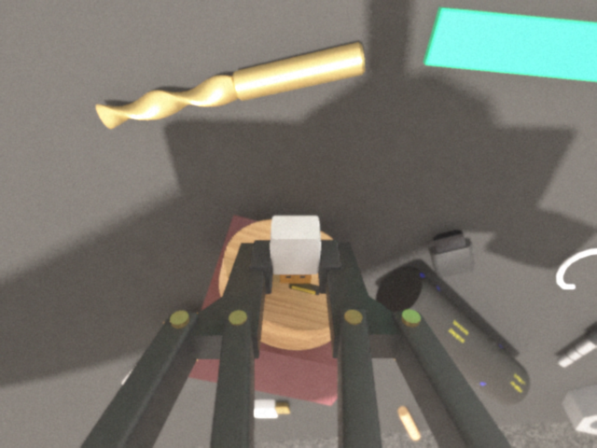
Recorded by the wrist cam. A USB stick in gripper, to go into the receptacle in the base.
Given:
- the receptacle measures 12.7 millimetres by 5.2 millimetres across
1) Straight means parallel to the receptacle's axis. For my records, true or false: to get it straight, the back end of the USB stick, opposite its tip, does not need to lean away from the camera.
False

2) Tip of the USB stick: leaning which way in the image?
Right

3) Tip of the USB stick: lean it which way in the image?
Left

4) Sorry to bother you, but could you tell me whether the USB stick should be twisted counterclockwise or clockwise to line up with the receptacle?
Clockwise

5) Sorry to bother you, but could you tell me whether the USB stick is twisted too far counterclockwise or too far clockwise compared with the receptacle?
Counterclockwise

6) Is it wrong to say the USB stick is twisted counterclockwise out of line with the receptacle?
No

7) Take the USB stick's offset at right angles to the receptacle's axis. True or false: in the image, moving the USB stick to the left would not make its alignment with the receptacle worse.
False

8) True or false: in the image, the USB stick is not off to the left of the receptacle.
False

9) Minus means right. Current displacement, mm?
4.6 mm
